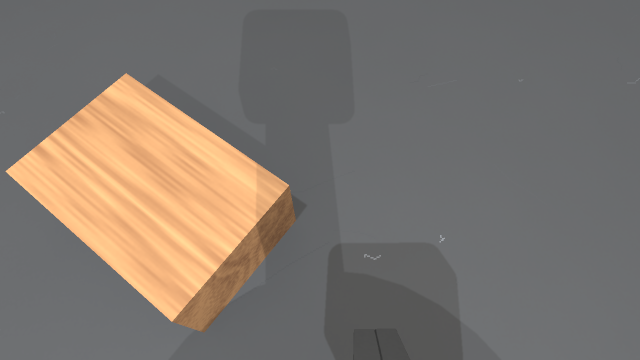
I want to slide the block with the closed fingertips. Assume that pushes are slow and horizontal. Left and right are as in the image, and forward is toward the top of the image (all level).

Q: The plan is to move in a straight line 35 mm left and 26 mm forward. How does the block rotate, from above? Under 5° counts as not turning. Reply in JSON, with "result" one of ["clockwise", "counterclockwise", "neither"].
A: {"result": "neither"}

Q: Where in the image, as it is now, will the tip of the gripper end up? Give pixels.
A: (217, 239)

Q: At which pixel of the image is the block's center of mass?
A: (163, 198)

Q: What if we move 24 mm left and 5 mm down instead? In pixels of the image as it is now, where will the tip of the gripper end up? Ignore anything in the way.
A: (259, 358)

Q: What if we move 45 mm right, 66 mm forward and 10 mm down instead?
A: (503, 120)
